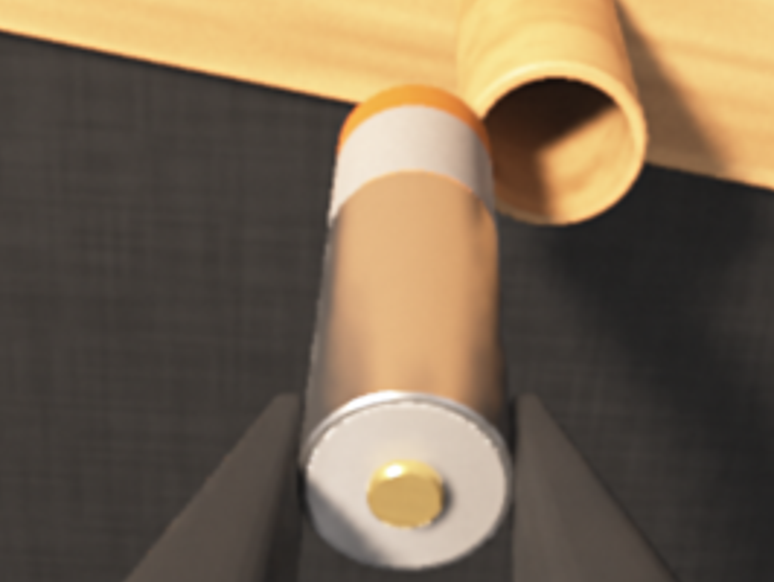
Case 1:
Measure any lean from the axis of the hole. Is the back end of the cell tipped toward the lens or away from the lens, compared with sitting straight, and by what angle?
Toward the lens, 3.6°

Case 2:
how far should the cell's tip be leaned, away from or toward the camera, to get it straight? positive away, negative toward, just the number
-3.6°

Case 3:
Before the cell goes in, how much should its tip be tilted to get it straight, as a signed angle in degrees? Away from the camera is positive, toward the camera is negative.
-3.6°

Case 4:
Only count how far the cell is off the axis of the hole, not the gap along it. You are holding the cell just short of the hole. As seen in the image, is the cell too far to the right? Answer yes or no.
No
